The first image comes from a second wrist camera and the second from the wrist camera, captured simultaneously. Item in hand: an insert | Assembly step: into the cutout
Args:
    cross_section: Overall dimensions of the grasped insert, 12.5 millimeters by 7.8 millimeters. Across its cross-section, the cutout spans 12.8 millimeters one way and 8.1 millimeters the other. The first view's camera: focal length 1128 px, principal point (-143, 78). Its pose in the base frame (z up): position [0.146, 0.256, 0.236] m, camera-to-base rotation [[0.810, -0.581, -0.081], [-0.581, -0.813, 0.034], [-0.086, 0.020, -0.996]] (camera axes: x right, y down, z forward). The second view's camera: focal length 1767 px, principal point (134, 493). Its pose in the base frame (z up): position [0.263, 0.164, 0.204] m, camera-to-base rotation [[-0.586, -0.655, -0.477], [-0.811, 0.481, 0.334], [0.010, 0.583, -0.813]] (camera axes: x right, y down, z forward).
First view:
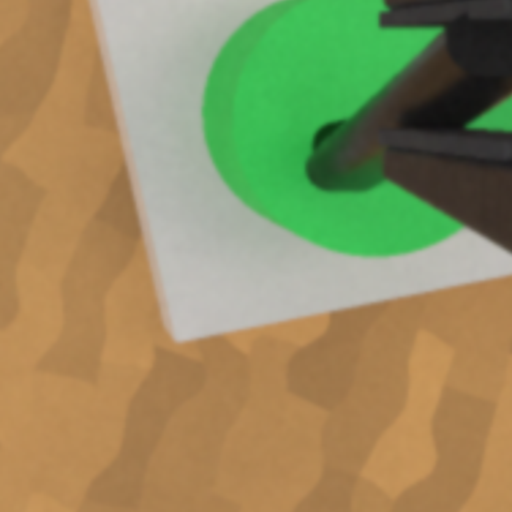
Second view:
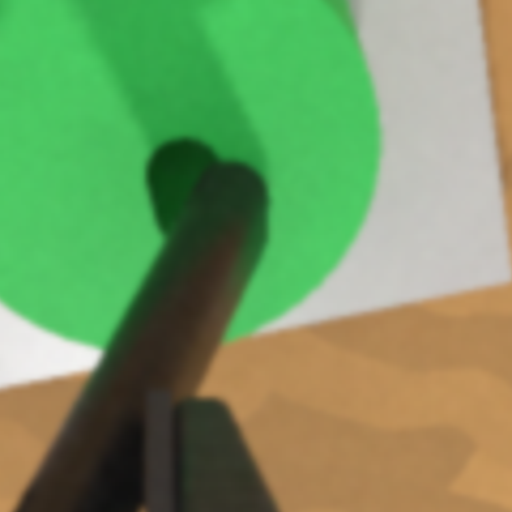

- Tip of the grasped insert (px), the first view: (343, 169)
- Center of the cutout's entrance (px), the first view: (350, 142)
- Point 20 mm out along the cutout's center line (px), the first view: (395, 151)
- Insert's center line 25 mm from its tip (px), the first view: (387, 134)
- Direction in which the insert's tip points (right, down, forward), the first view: [0.15, 0.28, 0.95]
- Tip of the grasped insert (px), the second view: (232, 213)
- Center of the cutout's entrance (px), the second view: (188, 193)
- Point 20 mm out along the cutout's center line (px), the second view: (195, 287)
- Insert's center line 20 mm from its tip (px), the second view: (179, 316)
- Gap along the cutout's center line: 0.1 cm
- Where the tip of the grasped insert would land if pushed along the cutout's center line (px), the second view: (232, 206)
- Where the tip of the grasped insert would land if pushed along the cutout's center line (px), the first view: (340, 168)
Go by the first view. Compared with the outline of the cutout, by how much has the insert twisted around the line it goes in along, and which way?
Clockwise, 13°.
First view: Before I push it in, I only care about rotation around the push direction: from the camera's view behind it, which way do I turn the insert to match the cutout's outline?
Counterclockwise
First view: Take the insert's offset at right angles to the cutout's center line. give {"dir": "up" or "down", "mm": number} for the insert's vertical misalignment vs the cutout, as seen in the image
{"dir": "down", "mm": 5}
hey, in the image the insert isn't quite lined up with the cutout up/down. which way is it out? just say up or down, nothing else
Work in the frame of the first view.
down
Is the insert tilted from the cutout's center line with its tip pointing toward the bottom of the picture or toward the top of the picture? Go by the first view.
Down
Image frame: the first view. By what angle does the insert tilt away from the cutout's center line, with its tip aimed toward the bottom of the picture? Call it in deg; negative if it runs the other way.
16
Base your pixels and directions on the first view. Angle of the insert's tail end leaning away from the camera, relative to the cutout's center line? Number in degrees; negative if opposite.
-8
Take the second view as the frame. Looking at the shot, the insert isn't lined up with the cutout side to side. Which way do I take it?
Left
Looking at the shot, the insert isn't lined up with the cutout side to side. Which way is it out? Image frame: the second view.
Right
